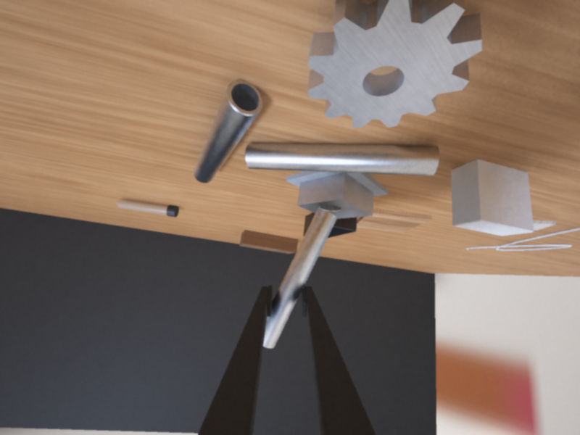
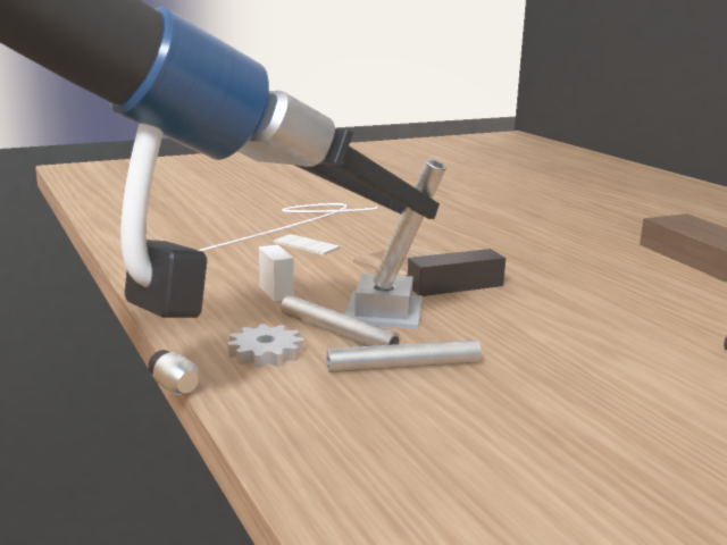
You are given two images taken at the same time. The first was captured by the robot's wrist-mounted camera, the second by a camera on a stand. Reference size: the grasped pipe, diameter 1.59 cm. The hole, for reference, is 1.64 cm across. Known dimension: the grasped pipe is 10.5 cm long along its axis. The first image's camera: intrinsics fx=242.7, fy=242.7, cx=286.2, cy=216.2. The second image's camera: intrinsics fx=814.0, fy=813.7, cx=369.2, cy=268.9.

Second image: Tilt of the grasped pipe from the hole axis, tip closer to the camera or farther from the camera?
Farther
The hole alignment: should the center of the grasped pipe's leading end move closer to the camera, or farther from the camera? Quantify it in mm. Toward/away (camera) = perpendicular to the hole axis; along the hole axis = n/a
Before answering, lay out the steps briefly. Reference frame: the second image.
The second image: tip at (382, 282), hole at (384, 287)
The first image: tip at (327, 213), hole at (330, 208)
Let g be the gap along the axis, d the offset away from the second image's camera, and s the offset to the right in the second image
s ≈ -1.6 mm
In the second image it looks 3.3 mm out along the axis: 0.93 g + 0.36 d = 3.3
In the first image it looks -1.6 mm across the axis (right is positive): 0.65 d - 0.76 s = -1.6
Solving: g = 5.2 mm, d = -4.3 mm
So: 4.3 mm farther
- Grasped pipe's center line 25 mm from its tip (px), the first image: (312, 243)
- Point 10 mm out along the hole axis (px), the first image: (329, 220)
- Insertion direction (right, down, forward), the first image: [0.13, -0.96, 0.23]
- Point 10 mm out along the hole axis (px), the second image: (384, 275)
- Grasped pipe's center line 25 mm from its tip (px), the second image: (394, 256)
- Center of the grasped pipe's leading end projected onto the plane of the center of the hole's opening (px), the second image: (382, 289)
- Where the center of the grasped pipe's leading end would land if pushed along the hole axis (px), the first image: (328, 206)
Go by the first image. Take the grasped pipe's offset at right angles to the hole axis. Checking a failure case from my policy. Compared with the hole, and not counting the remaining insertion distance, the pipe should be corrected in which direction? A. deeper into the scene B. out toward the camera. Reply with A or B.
A
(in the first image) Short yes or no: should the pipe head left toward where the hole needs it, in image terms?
No
